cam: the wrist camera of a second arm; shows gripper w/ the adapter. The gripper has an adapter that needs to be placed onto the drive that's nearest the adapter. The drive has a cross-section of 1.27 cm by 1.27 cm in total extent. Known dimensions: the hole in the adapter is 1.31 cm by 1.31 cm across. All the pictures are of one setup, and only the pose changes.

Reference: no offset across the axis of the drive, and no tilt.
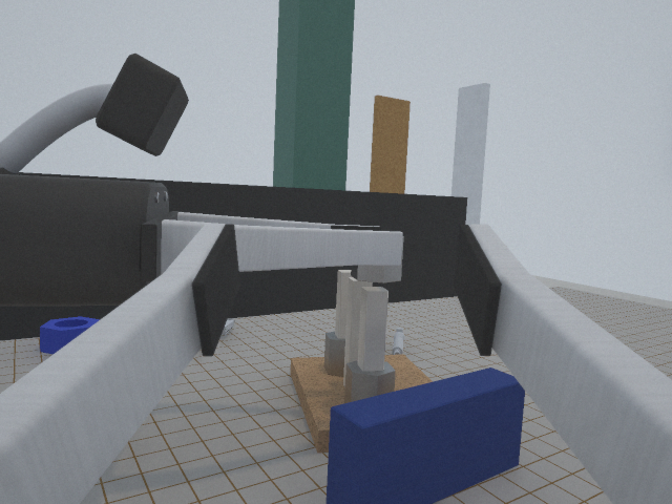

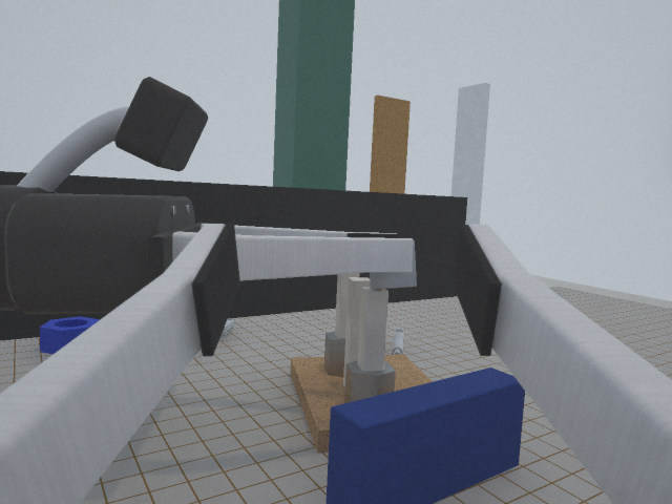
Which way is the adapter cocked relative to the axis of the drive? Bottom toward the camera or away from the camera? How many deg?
Toward, 6.9°

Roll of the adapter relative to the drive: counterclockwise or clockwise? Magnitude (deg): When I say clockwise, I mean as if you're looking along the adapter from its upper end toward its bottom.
Clockwise, 20.1°
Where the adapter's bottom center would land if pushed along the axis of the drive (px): [393, 290]

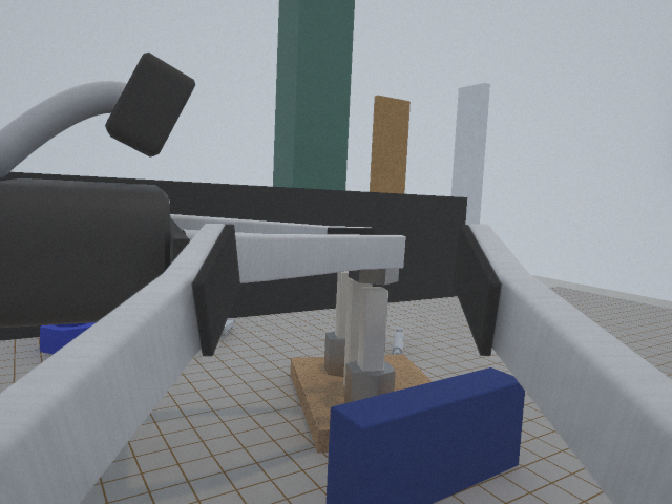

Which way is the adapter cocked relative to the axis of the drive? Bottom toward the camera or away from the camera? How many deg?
Away, 1.8°

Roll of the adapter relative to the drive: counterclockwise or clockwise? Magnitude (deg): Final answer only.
Counterclockwise, 10.3°
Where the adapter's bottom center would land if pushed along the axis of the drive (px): [372, 286]

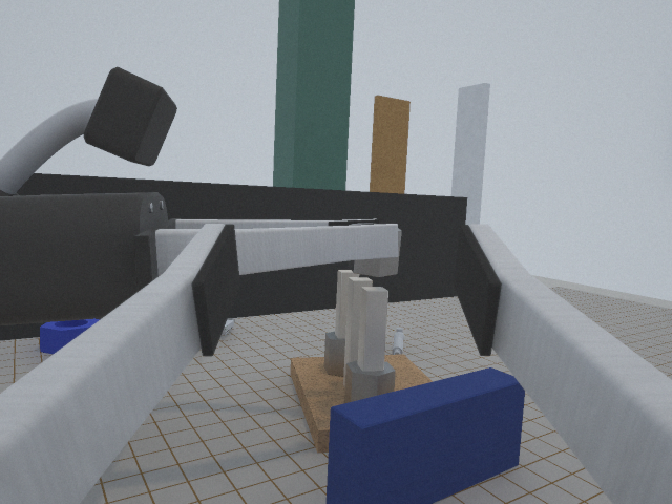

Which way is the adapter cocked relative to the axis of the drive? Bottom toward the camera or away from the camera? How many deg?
Away, 6.3°

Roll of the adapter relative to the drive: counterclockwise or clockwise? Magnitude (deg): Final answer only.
Clockwise, 1.4°
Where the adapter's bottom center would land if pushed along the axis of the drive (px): [371, 288]

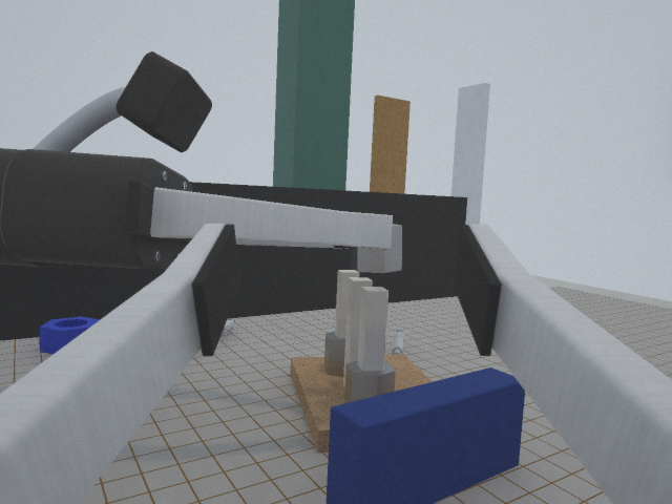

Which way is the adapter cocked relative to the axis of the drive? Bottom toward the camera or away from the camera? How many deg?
Away, 0.9°

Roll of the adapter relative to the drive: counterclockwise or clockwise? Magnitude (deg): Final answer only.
Clockwise, 0.1°
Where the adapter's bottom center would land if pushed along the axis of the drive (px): [375, 289]

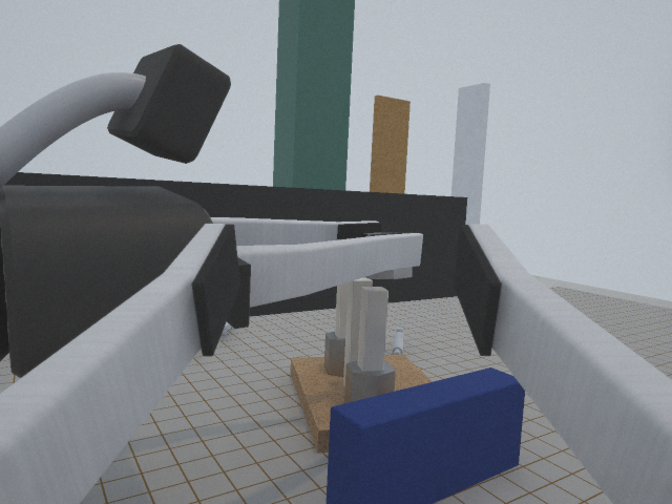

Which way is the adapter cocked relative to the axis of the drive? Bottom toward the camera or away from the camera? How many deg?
Toward, 3.1°

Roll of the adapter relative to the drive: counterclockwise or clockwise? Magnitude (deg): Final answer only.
Clockwise, 2.9°
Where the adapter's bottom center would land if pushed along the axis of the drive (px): [386, 289]

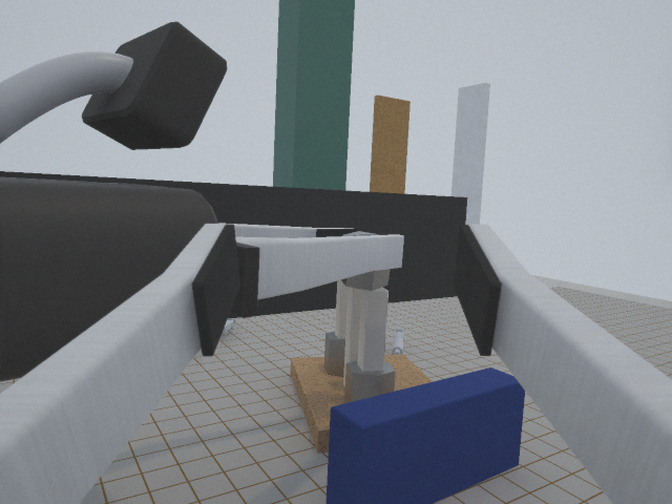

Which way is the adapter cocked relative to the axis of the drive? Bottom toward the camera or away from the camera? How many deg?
Away, 12.7°

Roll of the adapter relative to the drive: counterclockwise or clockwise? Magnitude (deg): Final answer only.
Counterclockwise, 6.4°
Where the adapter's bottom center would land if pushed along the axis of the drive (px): [362, 287]

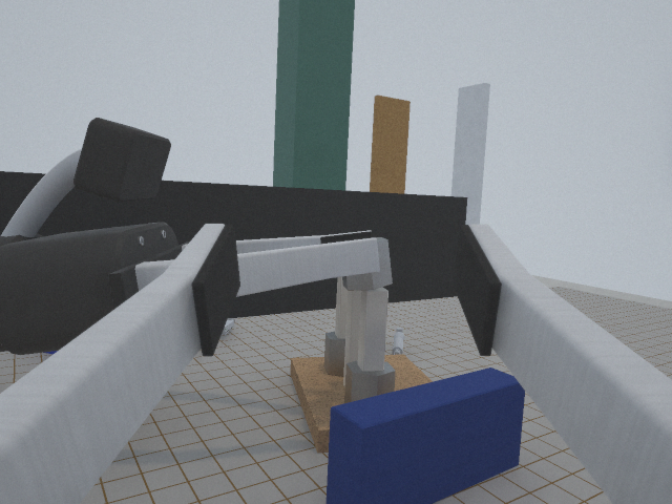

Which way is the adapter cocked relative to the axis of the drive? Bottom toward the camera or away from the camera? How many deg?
Away, 2.2°

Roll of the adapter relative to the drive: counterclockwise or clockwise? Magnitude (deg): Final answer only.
Clockwise, 2.7°
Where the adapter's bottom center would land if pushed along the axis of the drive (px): [367, 288]
